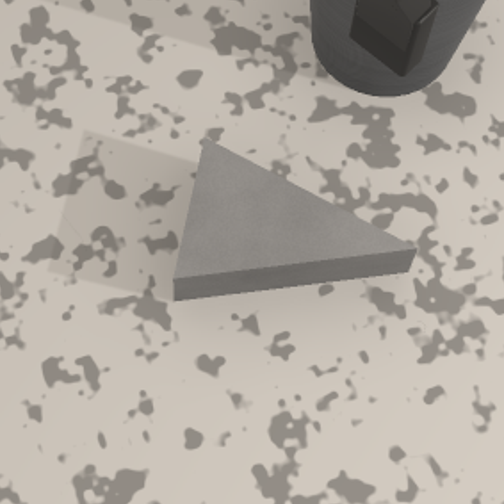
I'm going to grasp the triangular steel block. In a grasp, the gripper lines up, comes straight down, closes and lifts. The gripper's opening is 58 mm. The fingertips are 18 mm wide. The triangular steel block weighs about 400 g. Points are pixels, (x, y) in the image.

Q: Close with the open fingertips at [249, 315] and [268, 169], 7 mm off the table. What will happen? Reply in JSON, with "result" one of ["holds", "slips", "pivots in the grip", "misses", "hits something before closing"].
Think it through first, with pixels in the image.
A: Way in: clear.
The fingers overlap it by 16 mm from their tips.
Width at the pads: 44 mm
Once gripped, the pads press on it about 20° from head-on.
Weight: about 400 g
Center of mass: [263, 233], 2 mm horizontally from the middle of where it's gripped
The pads can hold that.
Answer: {"result": "holds"}
